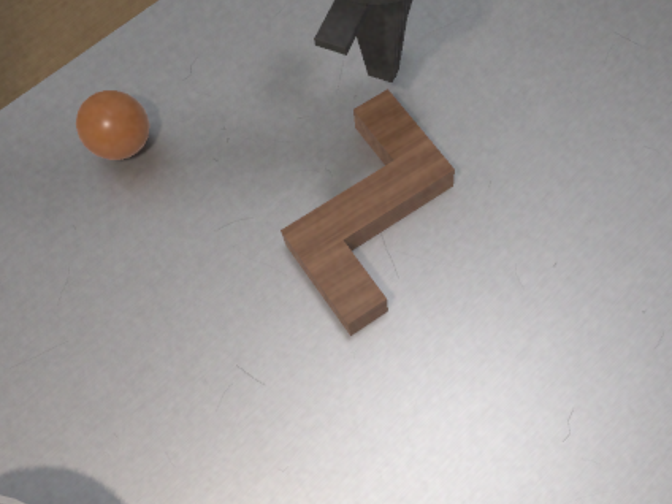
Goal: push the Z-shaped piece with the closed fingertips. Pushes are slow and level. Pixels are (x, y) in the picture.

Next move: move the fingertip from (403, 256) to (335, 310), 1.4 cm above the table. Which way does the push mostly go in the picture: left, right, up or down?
left

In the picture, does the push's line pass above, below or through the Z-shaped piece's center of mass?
Below it

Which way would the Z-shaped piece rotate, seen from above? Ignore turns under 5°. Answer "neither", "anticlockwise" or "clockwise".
clockwise
